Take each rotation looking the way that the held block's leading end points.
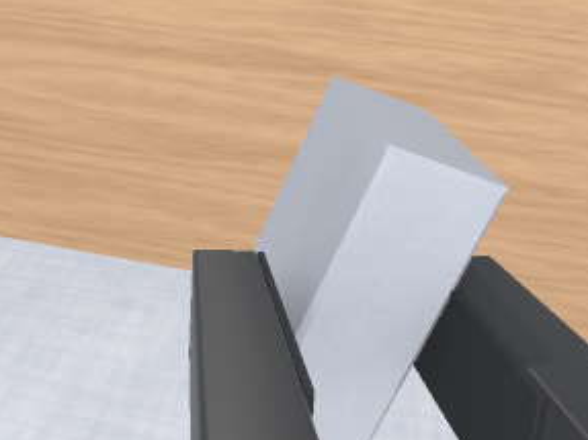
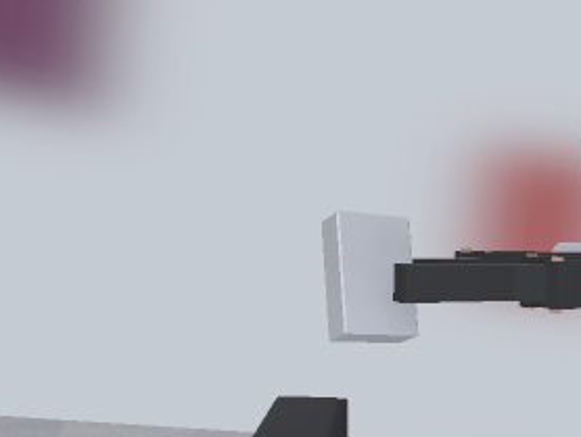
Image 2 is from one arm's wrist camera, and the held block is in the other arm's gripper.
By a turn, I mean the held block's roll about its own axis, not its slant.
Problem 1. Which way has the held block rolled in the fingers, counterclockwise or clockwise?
Clockwise
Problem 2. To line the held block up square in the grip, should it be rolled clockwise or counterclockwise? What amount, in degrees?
19° counterclockwise
